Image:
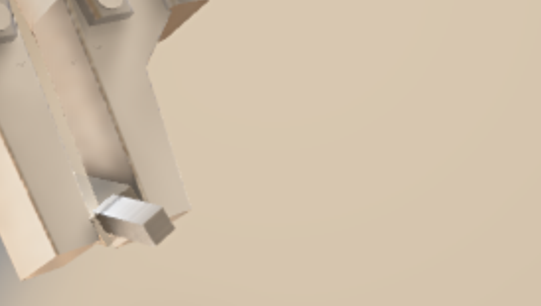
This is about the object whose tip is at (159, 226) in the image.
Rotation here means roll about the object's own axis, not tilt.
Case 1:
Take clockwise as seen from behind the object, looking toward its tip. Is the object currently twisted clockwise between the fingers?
yes
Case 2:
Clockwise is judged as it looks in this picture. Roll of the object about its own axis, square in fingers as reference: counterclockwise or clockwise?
counterclockwise
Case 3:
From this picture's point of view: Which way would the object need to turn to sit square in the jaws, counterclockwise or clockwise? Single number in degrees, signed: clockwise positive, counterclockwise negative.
24
